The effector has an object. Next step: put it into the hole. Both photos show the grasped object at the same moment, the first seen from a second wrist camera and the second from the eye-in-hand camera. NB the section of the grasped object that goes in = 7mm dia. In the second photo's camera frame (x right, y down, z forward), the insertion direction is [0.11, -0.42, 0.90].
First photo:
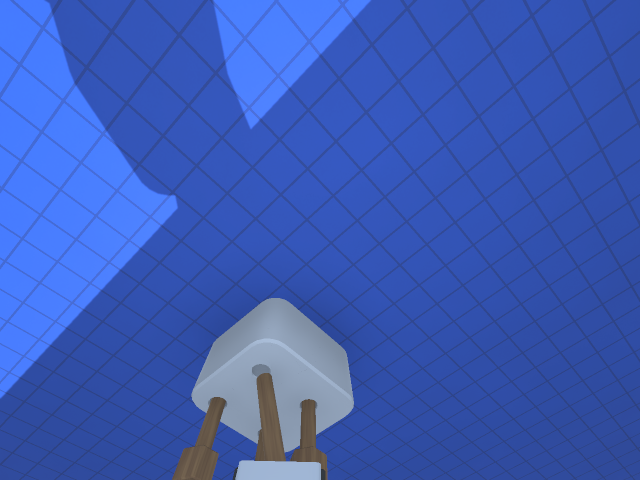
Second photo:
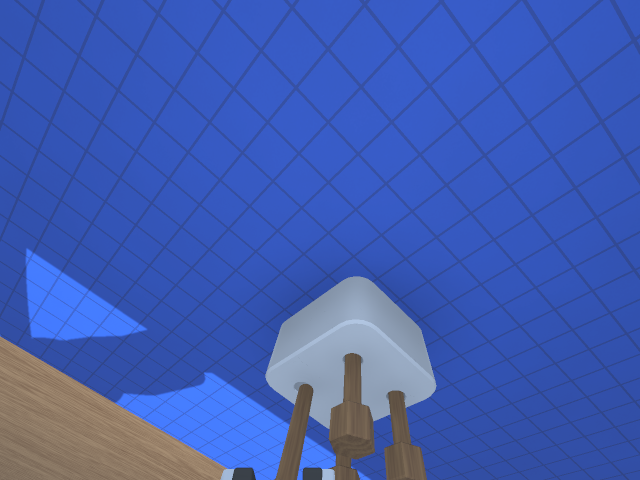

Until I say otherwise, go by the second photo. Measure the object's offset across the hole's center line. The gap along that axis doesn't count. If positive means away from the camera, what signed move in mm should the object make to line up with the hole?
+2.0 mm
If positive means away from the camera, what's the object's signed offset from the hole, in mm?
-2.0 mm
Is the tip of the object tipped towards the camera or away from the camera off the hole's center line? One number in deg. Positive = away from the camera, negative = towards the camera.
16
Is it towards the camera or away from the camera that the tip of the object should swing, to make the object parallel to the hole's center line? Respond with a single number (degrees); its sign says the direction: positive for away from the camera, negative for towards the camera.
-16
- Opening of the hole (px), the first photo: (260, 371)
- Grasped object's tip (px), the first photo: (264, 378)
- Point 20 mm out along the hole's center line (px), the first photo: (251, 416)
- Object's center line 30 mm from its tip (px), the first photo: (274, 450)
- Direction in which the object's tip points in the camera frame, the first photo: [-0.31, -0.35, 0.88]
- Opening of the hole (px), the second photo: (302, 388)
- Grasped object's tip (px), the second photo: (306, 390)
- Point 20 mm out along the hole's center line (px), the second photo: (294, 435)
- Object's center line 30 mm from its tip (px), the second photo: (291, 454)
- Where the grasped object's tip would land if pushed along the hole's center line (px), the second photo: (306, 386)
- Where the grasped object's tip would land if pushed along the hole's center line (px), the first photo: (264, 374)
